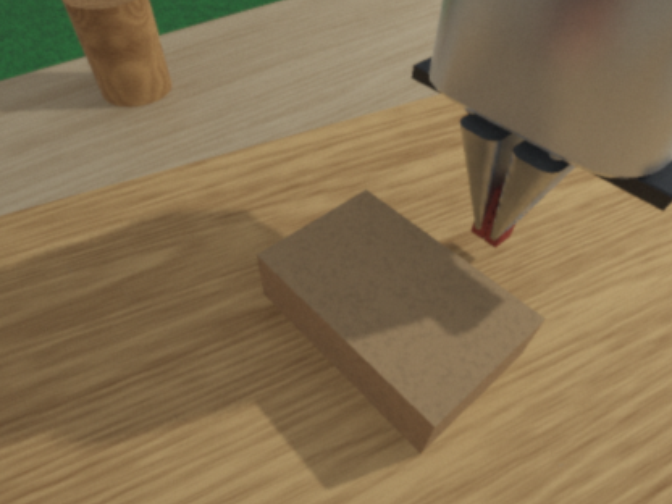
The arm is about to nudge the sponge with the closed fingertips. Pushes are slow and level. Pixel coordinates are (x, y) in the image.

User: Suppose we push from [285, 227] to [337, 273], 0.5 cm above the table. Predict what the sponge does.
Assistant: It slides along with almost no turn.
